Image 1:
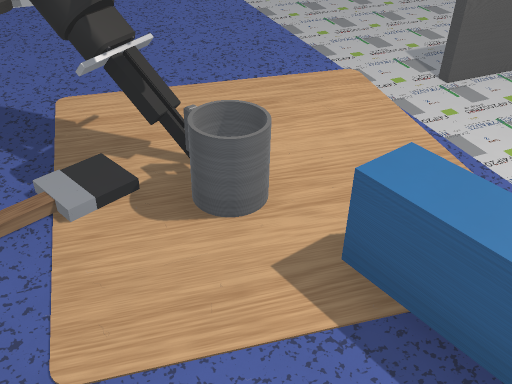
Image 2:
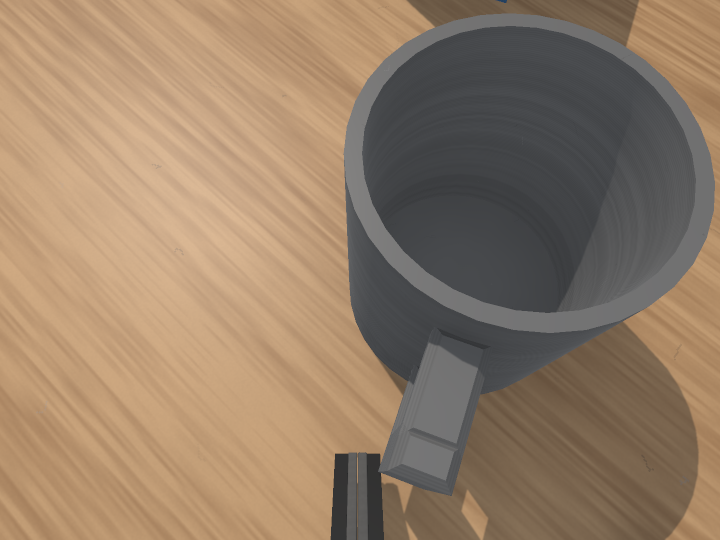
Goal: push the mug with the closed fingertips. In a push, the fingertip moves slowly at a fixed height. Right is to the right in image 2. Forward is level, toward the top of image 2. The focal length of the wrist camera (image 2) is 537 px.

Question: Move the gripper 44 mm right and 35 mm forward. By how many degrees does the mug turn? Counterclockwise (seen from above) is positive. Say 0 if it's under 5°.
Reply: 34

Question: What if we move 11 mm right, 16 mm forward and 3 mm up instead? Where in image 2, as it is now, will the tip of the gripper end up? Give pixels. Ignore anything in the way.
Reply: (396, 413)

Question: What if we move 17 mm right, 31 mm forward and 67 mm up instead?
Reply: (451, 288)

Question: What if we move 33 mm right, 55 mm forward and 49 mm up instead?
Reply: (501, 216)

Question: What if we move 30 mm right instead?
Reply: (467, 473)

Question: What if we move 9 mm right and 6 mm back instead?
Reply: (389, 497)
